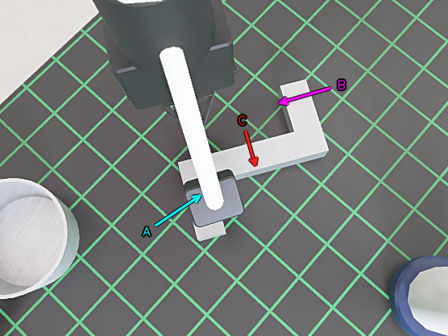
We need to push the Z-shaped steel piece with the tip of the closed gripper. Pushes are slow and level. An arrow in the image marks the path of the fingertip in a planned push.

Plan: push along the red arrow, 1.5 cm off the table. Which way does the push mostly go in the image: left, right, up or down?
down

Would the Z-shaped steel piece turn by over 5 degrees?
No.
